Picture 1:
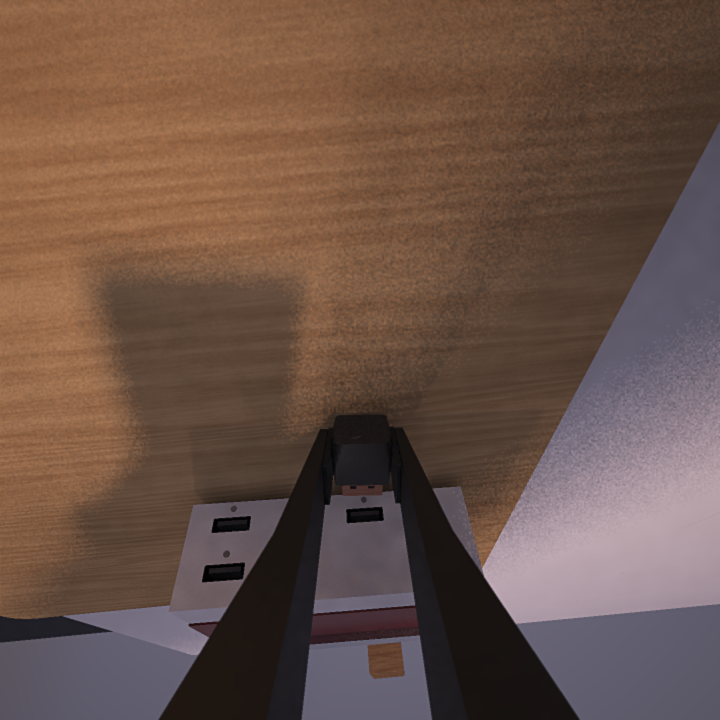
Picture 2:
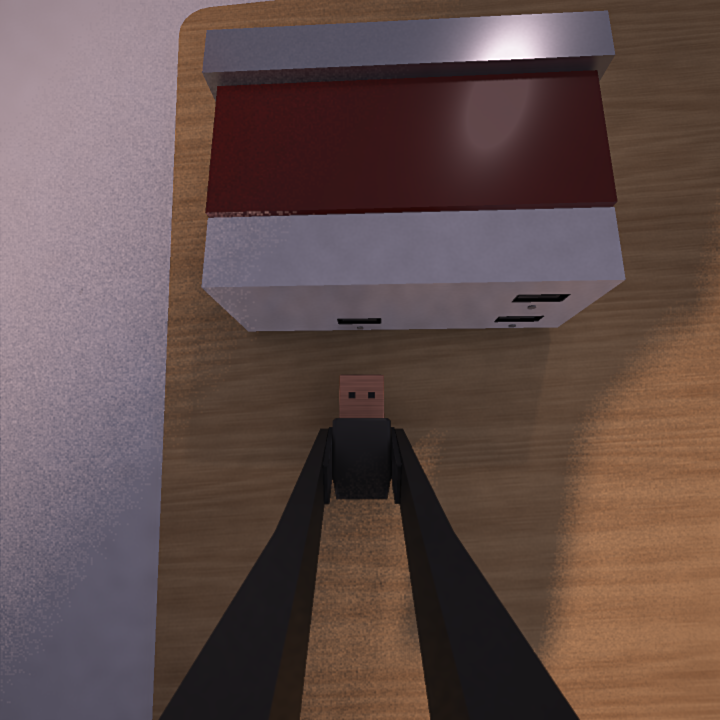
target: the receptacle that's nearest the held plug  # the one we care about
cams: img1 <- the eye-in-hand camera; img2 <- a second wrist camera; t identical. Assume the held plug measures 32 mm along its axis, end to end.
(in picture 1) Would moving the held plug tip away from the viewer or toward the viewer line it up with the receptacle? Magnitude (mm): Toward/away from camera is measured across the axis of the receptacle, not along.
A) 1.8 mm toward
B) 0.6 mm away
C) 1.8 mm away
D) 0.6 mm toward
A

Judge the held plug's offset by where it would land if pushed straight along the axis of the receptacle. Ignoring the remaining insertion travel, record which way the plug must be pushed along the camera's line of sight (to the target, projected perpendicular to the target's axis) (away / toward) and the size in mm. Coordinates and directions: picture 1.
Toward, 1.8 mm

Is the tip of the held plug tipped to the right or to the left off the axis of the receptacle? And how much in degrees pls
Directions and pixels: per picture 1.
0.1 deg right

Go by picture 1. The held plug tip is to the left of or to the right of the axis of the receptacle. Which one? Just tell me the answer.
left
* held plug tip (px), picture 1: (362, 489)
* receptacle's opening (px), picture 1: (364, 514)
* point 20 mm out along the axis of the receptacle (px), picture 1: (364, 487)
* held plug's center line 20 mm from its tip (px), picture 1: (361, 454)
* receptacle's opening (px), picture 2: (359, 321)
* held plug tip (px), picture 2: (361, 376)
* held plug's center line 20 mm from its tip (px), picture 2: (361, 449)
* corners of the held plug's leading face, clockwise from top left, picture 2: (339, 374), (383, 374), (382, 377), (340, 377)
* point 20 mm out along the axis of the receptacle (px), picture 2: (359, 391)
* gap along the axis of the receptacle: 15.3 mm
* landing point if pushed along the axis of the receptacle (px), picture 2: (361, 323)
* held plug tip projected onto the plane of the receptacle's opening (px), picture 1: (362, 509)
